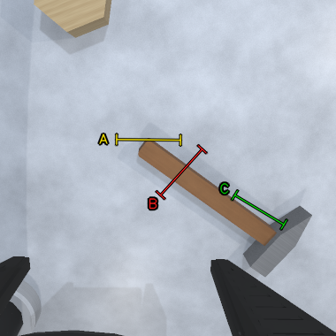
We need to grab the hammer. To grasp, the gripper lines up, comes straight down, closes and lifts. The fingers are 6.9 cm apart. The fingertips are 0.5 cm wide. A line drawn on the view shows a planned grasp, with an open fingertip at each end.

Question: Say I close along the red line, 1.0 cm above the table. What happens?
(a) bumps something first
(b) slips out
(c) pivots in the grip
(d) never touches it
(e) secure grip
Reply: c
